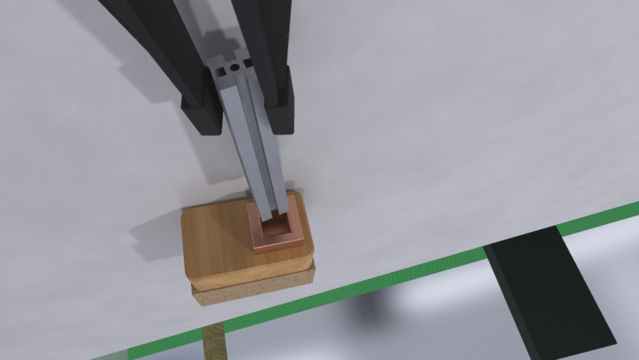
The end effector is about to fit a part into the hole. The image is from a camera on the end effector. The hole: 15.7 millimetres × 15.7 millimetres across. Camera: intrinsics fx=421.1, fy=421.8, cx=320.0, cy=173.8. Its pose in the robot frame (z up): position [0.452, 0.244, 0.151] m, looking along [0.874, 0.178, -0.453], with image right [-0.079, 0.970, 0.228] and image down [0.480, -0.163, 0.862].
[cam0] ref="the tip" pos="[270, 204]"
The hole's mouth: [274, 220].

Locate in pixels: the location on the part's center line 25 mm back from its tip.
[264, 181]
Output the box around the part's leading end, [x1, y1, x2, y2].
[252, 187, 289, 221]
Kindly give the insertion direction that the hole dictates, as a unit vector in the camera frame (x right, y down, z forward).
[-0.08, 0.48, 0.87]
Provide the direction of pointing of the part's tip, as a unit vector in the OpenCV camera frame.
[0.02, 0.51, 0.86]
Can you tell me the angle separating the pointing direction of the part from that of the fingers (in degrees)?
14 degrees
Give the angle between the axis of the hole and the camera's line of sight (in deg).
22 degrees
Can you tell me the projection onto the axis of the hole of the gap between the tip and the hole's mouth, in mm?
22.5 mm
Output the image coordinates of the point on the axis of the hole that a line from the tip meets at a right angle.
[274, 204]
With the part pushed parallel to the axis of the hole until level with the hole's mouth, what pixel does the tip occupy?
[271, 220]
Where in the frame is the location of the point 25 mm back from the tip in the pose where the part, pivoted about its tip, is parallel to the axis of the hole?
[269, 182]
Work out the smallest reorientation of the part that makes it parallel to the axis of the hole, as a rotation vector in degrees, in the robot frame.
[0, 3, -5]
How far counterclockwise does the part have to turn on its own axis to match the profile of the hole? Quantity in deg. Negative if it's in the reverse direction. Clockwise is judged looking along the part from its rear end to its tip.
-11
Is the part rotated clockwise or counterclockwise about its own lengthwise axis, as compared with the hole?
counterclockwise
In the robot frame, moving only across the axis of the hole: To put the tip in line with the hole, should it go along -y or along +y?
+y
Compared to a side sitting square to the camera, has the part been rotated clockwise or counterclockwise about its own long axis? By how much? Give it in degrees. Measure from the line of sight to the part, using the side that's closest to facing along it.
counterclockwise, 8 degrees
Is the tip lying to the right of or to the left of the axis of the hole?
left
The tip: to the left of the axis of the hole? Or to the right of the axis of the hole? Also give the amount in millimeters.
left, 1.7 mm
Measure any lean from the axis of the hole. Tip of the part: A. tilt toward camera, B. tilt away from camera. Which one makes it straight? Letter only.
B
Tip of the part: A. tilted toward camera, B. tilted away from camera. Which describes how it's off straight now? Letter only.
A
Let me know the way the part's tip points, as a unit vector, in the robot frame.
[0.99, 0.09, 0.05]
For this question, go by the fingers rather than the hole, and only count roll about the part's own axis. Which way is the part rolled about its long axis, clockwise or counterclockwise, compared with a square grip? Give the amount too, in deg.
counterclockwise, 24 degrees
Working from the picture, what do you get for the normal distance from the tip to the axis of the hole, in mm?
1.7 mm
